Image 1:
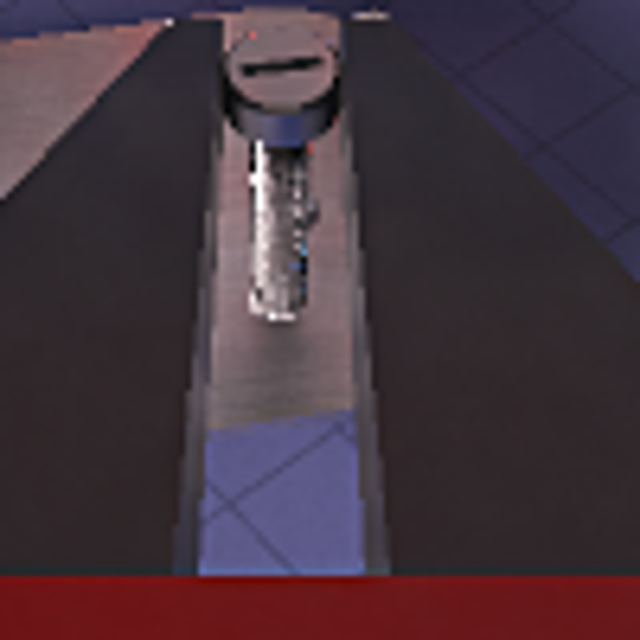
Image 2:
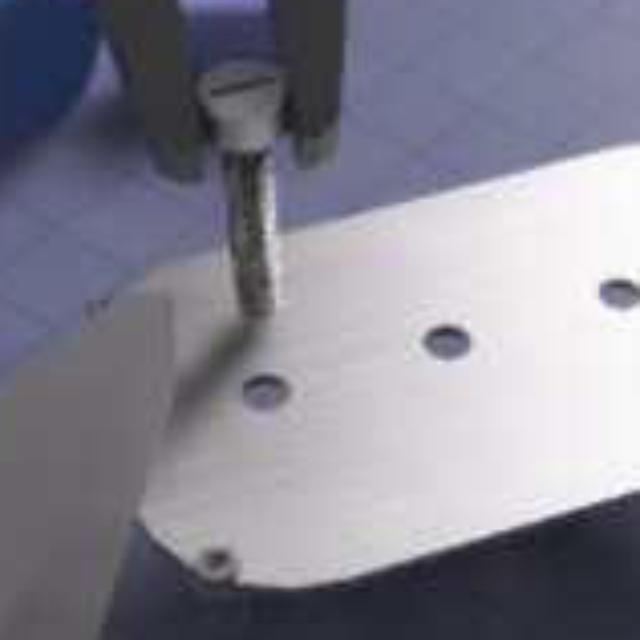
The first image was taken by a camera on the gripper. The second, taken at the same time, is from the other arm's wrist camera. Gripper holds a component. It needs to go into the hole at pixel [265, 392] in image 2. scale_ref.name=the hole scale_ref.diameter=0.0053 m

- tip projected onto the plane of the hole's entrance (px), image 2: [259, 315]
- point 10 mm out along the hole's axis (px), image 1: [291, 137]
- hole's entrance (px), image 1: [290, 210]
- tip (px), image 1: [279, 300]
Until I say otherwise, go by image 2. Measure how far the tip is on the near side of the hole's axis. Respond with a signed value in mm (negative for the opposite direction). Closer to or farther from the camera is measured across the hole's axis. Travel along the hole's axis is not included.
-11.4
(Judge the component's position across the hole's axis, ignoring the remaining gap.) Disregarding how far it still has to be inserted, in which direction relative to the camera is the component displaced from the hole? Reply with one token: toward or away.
away
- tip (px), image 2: [258, 306]
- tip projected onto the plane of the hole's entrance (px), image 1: [279, 310]
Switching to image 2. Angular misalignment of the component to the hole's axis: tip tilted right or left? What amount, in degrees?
0°
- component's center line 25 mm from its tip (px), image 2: [244, 124]
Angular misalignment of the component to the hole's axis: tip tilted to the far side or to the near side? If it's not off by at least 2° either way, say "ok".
ok
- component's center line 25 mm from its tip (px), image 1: [281, 107]
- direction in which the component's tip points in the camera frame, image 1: [-0.01, 0.69, 0.73]
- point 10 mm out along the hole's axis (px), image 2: [261, 324]
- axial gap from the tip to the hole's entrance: 1.5 mm
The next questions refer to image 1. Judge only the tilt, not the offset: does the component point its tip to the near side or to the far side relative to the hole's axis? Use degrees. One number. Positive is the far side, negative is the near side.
0
